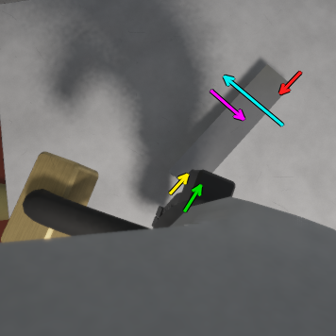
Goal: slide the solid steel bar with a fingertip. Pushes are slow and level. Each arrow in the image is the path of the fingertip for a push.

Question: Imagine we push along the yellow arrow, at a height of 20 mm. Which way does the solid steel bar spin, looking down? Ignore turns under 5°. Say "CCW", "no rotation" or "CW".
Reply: no rotation
